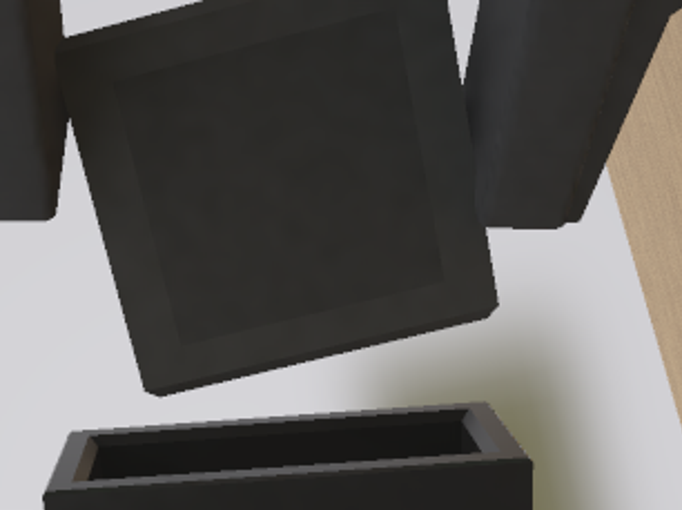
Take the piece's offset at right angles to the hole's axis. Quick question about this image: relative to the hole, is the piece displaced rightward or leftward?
It's displaced rightward.

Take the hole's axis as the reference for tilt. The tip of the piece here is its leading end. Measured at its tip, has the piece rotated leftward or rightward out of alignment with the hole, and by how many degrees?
Rightward, 10°

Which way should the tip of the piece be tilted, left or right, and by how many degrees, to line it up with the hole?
Left, 10 degrees

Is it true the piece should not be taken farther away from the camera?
Yes
